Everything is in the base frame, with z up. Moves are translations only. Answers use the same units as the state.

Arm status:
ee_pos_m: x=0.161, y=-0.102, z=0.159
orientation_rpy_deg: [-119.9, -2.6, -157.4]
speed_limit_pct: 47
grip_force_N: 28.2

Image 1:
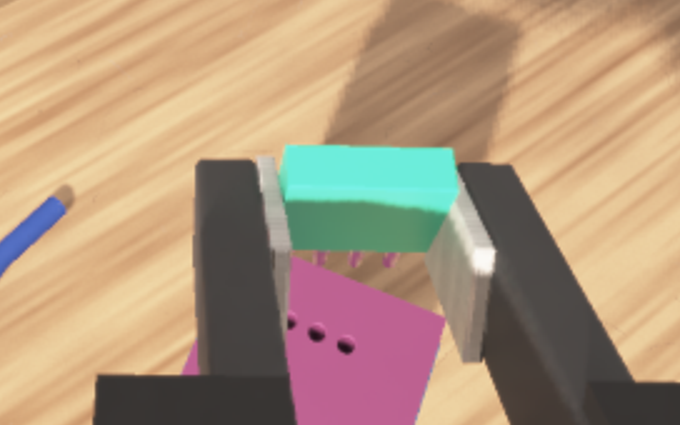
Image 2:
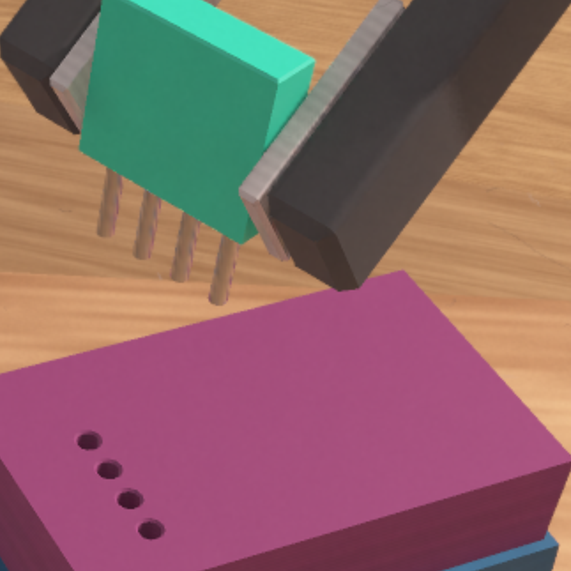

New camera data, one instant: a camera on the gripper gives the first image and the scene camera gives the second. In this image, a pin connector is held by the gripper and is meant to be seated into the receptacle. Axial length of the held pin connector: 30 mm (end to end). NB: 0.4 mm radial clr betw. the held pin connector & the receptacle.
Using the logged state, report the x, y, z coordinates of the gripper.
x=0.161, y=-0.102, z=0.159
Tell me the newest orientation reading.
[-119.9, -2.6, -157.4]
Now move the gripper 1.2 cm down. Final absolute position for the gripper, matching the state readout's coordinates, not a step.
x=0.161, y=-0.102, z=0.147
